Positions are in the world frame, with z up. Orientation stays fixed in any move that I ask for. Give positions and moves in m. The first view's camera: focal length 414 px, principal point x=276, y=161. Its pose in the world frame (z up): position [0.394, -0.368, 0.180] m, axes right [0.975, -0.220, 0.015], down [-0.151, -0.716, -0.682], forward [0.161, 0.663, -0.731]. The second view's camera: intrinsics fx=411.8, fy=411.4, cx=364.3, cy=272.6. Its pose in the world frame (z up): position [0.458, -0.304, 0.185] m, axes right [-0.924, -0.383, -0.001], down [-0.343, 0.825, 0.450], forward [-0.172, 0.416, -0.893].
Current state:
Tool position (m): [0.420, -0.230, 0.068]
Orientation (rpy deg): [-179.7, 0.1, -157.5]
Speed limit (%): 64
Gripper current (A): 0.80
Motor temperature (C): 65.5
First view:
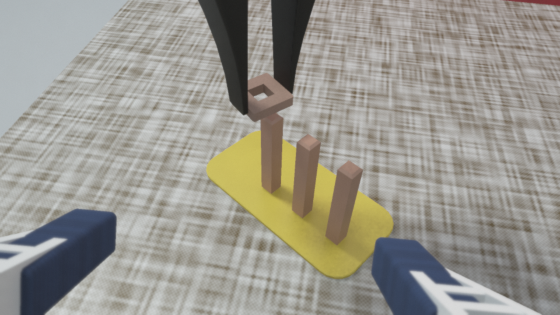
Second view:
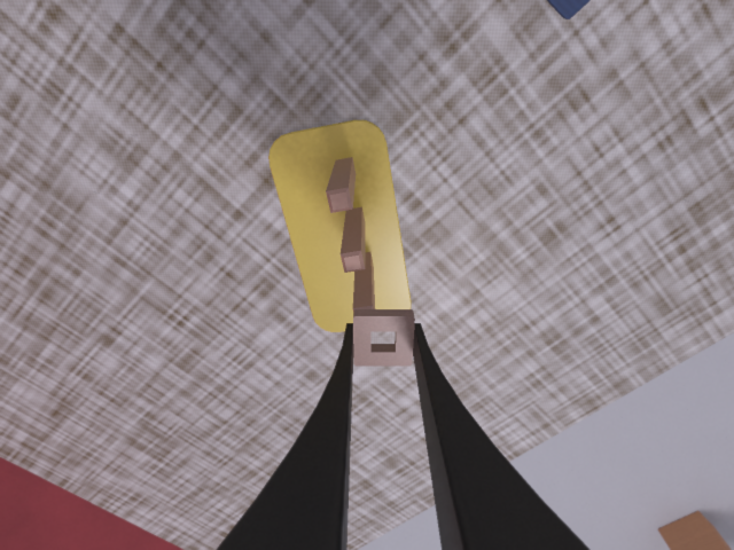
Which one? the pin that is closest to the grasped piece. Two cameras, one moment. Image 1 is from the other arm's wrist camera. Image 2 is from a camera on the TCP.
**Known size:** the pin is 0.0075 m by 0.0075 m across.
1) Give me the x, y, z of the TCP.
[0.420, -0.230, 0.068]
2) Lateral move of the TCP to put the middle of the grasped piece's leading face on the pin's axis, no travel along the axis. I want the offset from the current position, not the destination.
[0.006, 0.003, 0.000]
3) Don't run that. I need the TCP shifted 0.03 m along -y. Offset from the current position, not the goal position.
[0.000, -0.030, 0.000]
